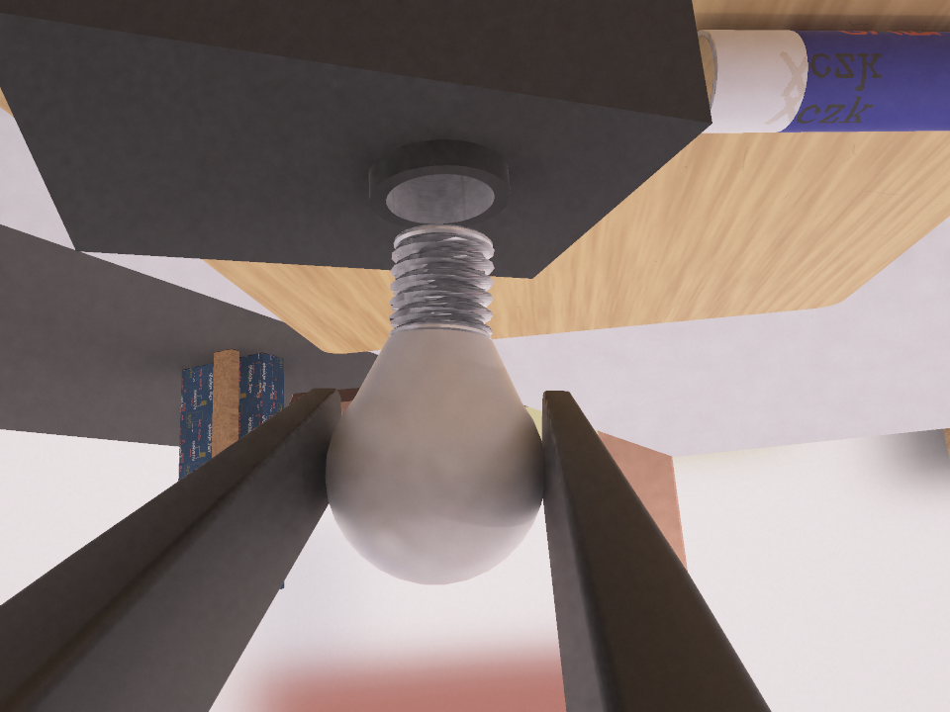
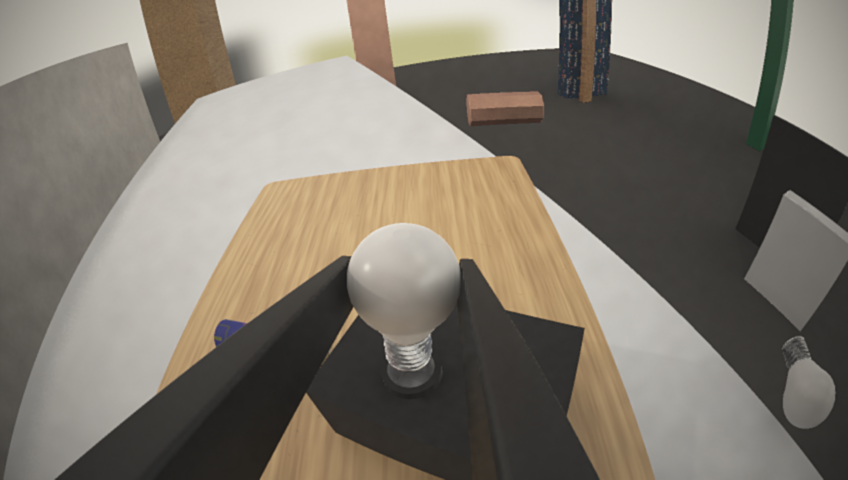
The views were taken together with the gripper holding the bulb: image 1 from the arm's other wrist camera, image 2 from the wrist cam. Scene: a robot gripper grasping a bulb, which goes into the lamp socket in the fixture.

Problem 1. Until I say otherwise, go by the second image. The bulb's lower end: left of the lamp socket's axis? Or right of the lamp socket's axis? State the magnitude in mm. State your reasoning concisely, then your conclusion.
Leading end at (408, 354), lamp socket at (410, 367)
Gap along the axis ≈ 6.8 mm
Pushed straight in, it lands at (411, 363)
Its miss has a component of 1.1 px right
Scale that way ≈ 2.64 px/mm
Offset = 1.1 / 2.64 = 0.4 mm
Answer: right, 0.4 mm

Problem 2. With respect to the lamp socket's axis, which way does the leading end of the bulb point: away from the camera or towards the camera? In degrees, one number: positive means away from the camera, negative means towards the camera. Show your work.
If it were straight, the bulb would be seen about 35° from end-on
It's seen about 36° from end-on
Its rear end leans 36 - 35 = 1° away from the camera, so its leading end points towards the camera
Answer: -1

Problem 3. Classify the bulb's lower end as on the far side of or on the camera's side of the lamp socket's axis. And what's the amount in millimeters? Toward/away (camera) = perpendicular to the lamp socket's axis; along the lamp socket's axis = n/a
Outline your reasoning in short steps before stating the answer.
The second image: leading end at (408, 354), lamp socket at (410, 367)
The first image: leading end at (443, 242), lamp socket at (440, 200)
Let g be the gap along the axis, d the offset away from the second image's camera, and s the offset to the right in the second image
s ≈ 0.4 mm
In the second image it looks 4.9 mm out along the axis: 0.55 g + 0.84 d = 4.9
In the first image it looks 6.7 mm out along the axis: 0.9 g + 0.42 d + 0.14 s = 6.7
Solving: g = 6.7 mm, d = 1.4 mm
Answer: far side, 1.4 mm

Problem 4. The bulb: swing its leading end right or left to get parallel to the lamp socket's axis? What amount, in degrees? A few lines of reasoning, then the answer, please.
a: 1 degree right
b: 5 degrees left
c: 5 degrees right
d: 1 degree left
Leading end at (408, 354)
50 mm back along its center line: (401, 245)
If it were straight, that would be at (385, 249)
The difference has a component of 16.9 px right
At about 3.67 px/mm, that's 16.9 / 3.67 = 4.6 mm
Its rear end leans asin(4.6 / 50) = 5° that way, so its leading end points left
Answer: c
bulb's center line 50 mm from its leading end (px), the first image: (434, 556)
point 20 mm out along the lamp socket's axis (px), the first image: (447, 316)
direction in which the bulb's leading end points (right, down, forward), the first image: [0.02, -0.98, 0.21]
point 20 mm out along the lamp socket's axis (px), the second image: (403, 335)
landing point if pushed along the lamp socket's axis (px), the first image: (441, 204)
